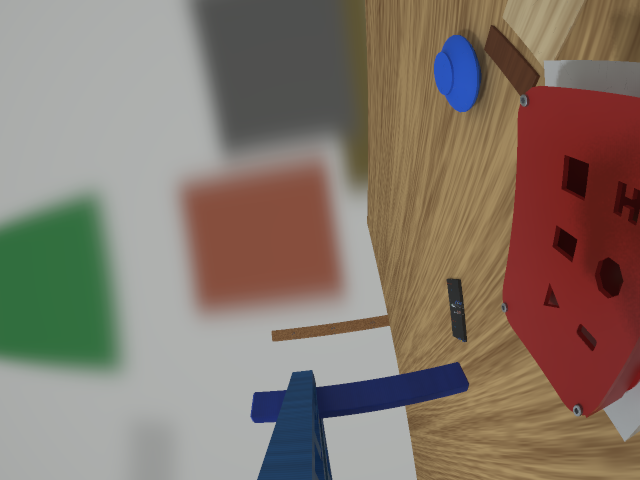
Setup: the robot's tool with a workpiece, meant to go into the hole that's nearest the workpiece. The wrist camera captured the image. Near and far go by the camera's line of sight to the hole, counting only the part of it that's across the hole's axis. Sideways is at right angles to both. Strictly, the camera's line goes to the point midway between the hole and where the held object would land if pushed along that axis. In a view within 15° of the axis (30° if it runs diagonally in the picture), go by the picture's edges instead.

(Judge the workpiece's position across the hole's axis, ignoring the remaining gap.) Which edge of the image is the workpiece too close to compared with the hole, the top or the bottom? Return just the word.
top
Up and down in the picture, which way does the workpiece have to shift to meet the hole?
Down
